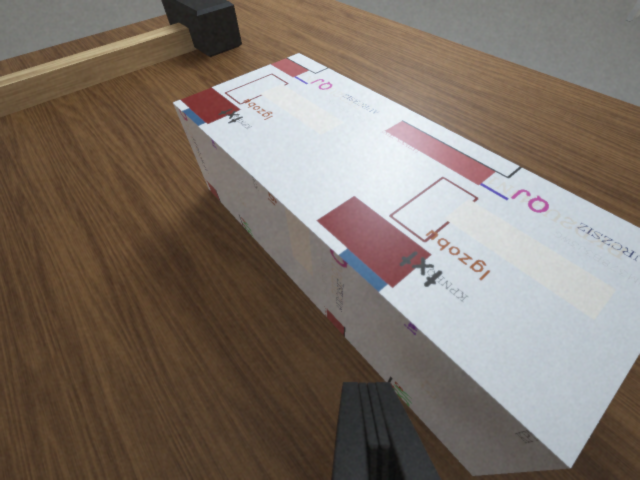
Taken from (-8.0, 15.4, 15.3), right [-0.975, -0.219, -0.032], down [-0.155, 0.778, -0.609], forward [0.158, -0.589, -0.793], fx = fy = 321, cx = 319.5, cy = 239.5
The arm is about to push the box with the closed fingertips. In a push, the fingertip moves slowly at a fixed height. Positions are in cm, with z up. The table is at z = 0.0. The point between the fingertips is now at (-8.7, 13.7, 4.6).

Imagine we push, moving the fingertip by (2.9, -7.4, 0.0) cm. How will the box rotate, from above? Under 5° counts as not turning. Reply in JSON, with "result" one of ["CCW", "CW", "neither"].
{"result": "neither"}

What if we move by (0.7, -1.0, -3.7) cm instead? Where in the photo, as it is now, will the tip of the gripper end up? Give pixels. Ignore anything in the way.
(345, 403)

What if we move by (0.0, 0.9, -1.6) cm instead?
(358, 460)
